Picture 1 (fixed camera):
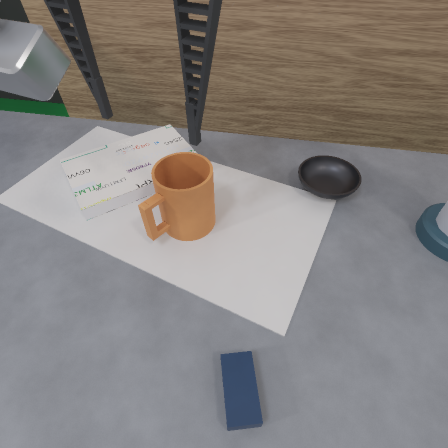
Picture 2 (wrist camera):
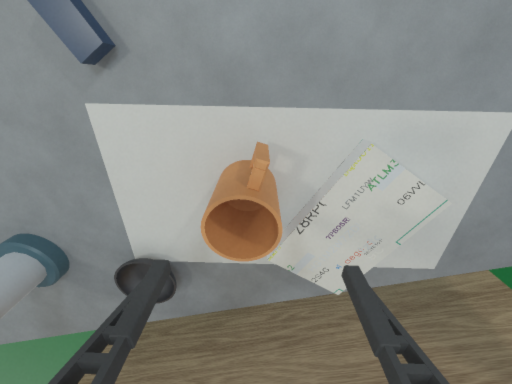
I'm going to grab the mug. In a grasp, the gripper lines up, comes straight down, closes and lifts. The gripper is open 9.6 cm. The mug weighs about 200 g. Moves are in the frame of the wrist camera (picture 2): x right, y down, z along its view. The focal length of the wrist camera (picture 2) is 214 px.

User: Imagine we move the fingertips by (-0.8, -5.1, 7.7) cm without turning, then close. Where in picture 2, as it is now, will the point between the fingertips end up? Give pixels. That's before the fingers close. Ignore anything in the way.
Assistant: (246, 182)

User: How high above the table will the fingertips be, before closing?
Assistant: 6.1 cm

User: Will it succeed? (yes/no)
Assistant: yes

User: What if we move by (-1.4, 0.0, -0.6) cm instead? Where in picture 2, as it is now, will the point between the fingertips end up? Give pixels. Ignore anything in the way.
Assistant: (230, 271)

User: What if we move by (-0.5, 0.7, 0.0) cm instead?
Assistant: (247, 280)

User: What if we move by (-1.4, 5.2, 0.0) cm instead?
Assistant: (231, 360)

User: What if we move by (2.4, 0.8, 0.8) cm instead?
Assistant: (297, 277)

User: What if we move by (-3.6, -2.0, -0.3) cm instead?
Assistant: (190, 232)

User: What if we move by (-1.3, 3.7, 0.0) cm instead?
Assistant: (232, 334)

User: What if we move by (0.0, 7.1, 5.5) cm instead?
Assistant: (256, 331)

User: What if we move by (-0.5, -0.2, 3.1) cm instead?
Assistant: (249, 249)
